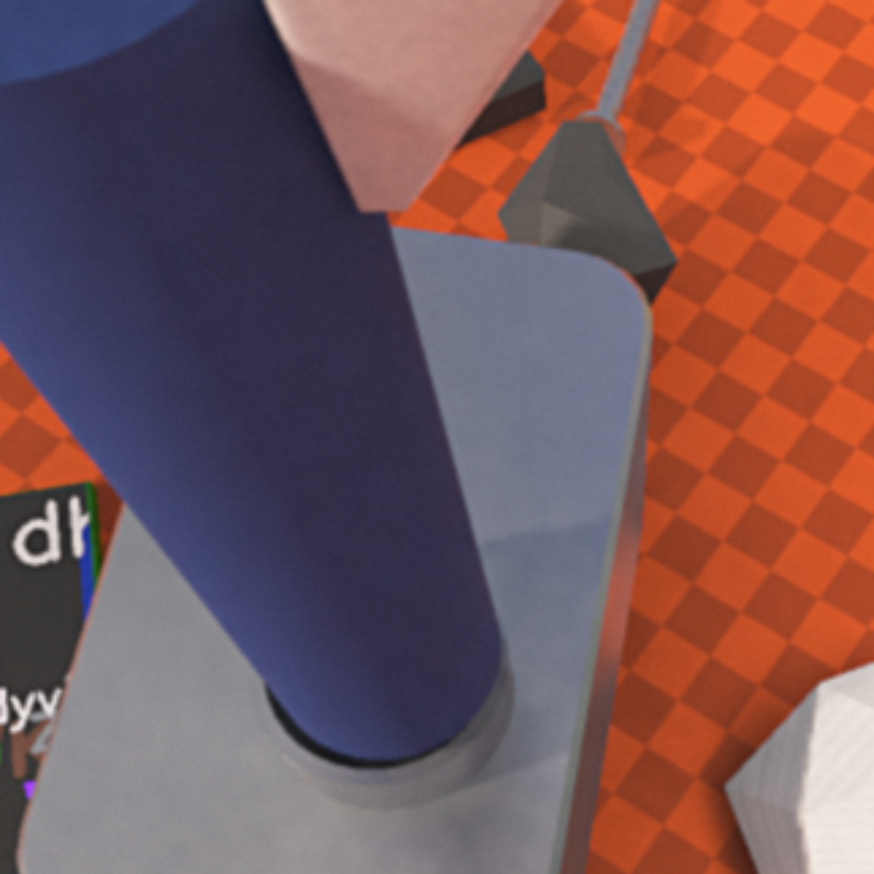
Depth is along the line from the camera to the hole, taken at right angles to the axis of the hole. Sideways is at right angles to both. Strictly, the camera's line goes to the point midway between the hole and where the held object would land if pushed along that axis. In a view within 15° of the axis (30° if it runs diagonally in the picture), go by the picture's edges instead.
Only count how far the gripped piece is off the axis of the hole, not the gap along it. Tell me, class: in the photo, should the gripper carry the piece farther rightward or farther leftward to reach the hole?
It should carry it farther leftward.

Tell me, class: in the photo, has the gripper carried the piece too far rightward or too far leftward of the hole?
It has carried it too far rightward.
